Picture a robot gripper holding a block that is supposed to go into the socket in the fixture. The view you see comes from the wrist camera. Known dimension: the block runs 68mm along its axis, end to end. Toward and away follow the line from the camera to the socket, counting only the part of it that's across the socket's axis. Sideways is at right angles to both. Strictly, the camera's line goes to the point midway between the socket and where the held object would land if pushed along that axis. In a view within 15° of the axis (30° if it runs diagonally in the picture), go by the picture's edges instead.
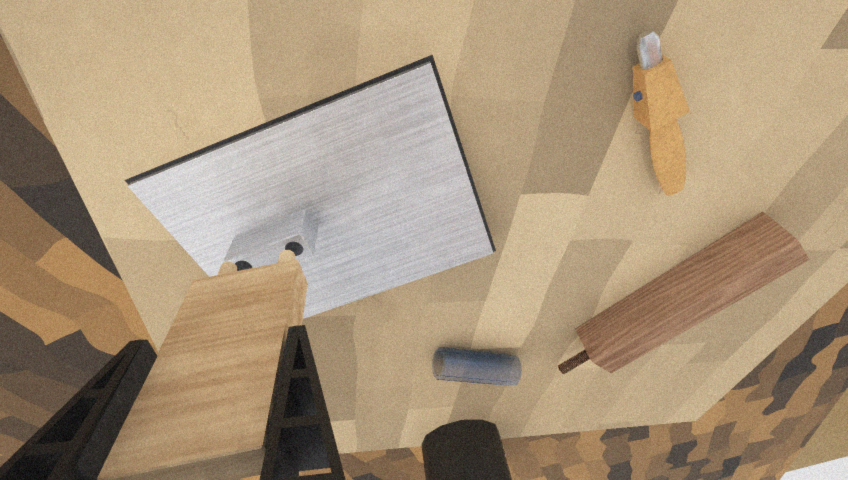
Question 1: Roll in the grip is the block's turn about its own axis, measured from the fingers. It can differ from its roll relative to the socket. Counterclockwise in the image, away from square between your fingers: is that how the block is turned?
Yes

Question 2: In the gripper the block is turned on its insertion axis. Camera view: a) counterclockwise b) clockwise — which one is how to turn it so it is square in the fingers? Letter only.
b

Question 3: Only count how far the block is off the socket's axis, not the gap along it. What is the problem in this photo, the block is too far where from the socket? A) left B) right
A

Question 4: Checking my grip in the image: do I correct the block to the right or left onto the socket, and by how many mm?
Right, 2.7 mm

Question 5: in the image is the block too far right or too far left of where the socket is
too far left

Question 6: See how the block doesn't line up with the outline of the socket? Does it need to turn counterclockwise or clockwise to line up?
counterclockwise

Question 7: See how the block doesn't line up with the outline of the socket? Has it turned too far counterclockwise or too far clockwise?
clockwise

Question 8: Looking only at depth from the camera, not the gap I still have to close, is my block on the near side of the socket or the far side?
It's on the near side.

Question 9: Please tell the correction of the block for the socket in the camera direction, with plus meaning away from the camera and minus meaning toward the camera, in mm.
+1.3 mm

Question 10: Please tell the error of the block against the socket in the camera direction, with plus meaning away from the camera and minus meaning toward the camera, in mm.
-1.3 mm
